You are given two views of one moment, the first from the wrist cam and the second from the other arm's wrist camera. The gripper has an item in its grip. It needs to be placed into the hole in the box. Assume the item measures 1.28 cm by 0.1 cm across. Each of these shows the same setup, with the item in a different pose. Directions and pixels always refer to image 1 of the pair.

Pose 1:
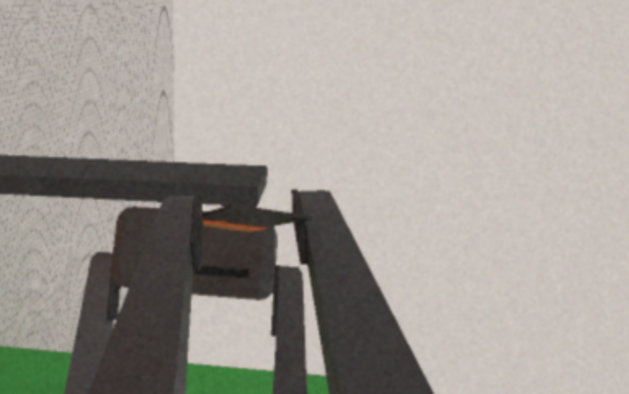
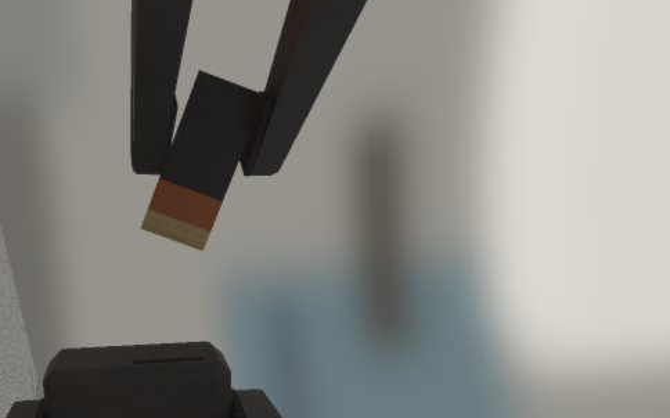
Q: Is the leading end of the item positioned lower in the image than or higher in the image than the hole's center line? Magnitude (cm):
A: 0.69 cm higher
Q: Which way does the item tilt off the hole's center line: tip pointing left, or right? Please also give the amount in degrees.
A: 22.8 degrees left
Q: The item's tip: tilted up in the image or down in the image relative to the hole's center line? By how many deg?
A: 3.8 degrees up
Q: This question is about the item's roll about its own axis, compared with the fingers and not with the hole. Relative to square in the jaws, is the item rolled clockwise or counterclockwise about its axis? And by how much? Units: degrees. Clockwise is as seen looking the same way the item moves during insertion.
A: 9.0 degrees clockwise
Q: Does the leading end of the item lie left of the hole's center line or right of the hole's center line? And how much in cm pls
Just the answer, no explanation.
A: 0.28 cm right
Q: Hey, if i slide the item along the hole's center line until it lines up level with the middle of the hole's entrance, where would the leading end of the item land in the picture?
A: [229, 238]

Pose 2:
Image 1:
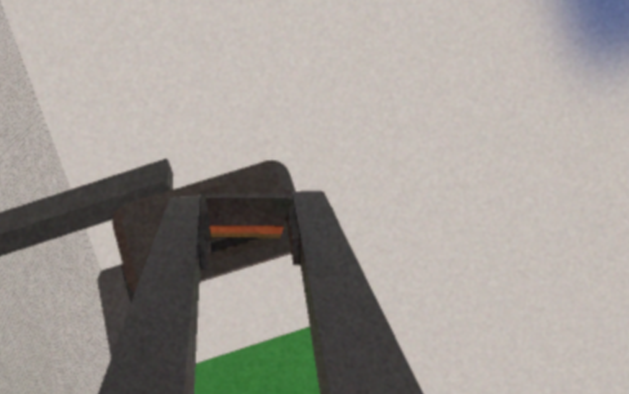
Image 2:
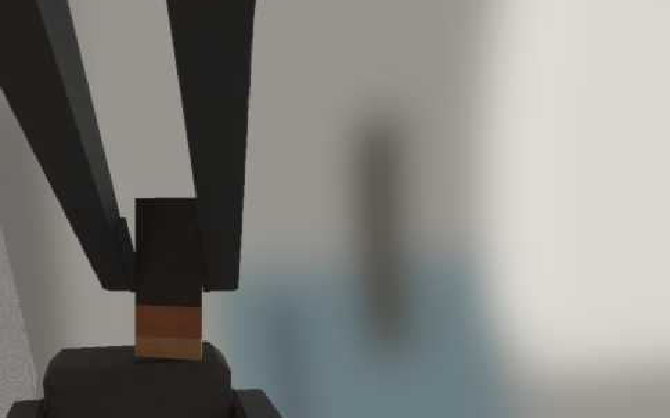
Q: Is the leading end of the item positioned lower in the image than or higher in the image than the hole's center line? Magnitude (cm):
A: 0.04 cm higher
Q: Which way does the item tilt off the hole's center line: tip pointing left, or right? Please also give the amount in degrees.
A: 1.4 degrees left
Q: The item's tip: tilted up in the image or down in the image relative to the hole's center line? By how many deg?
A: 6.0 degrees down
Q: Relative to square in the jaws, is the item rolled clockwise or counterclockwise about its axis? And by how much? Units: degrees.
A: 2.7 degrees clockwise
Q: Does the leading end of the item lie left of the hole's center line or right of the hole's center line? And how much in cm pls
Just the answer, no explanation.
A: 0.01 cm right
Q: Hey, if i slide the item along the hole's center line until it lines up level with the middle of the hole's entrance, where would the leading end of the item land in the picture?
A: [245, 234]

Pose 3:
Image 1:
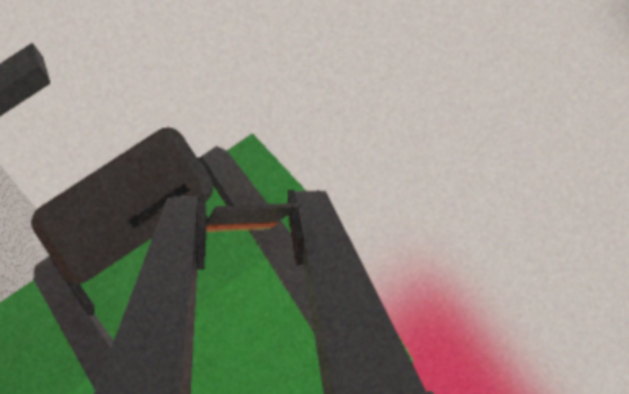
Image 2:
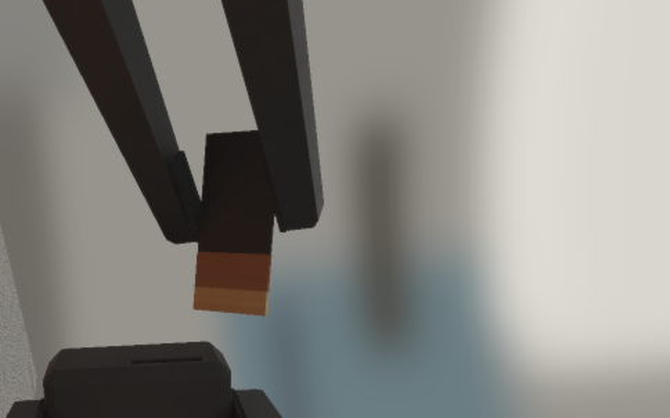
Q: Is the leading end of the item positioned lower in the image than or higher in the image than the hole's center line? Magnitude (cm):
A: 0.31 cm lower
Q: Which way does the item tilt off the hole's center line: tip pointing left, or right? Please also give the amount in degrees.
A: 0.1 degrees right
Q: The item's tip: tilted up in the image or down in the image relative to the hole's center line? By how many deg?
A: 12.7 degrees down
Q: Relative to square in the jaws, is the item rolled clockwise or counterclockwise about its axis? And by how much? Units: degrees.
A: 0.9 degrees counterclockwise
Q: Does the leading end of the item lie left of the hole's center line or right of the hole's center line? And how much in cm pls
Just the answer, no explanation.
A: 1.42 cm right
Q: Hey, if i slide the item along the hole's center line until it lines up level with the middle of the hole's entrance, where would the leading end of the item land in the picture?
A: [228, 221]
